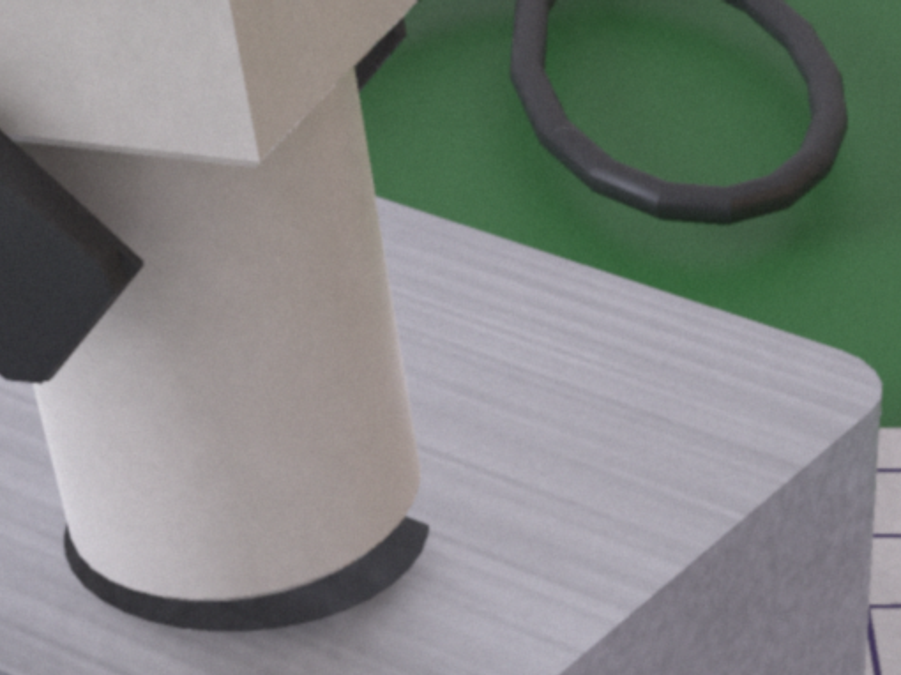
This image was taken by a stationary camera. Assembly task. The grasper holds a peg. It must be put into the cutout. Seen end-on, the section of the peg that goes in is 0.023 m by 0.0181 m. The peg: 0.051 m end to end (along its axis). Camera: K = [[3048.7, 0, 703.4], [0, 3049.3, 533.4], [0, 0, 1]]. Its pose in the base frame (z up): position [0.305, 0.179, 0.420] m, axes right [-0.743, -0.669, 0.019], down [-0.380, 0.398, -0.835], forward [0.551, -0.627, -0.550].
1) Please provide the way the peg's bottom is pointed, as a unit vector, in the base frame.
[-0.06, -0.09, -0.99]
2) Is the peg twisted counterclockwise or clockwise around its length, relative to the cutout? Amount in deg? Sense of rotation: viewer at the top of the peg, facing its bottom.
Counterclockwise, 12°
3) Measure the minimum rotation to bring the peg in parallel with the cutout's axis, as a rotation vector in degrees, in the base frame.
[5, -3, 0]
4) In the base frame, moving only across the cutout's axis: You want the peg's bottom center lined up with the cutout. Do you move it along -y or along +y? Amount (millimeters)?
+y, 1 mm
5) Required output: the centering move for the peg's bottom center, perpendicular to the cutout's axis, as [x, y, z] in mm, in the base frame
[-0.6, 0.6, 0.0]
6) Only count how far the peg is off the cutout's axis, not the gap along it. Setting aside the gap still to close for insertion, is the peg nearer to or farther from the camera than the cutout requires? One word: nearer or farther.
farther
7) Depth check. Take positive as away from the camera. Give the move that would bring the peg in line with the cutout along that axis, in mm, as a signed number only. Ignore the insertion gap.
-1
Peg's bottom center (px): x=247, y=503
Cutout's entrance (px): x=247, y=527
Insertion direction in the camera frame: [-0.02, 0.83, 0.55]
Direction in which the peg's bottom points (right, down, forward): [0.08, 0.81, 0.57]
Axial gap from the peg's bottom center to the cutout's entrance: 1 mm
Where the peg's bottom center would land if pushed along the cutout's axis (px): x=248, y=520
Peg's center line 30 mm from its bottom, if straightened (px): x=215, y=83
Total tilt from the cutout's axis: 6°
